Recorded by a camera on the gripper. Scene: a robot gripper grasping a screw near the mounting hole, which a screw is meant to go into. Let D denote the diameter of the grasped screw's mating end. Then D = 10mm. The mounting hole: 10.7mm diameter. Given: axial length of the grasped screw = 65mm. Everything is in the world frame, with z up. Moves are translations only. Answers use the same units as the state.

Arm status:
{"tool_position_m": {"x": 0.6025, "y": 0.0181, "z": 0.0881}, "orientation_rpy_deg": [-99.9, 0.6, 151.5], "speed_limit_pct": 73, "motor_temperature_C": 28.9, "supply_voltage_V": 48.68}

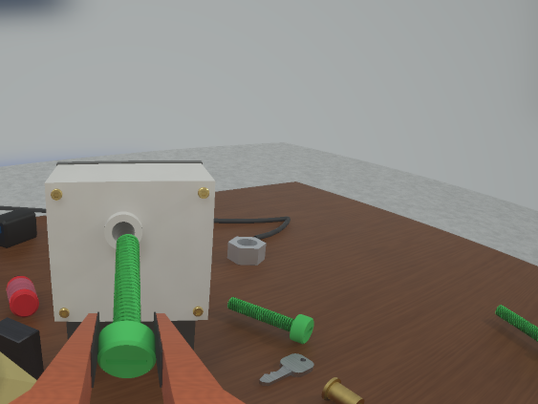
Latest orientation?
[-99.9, 0.6, 151.5]
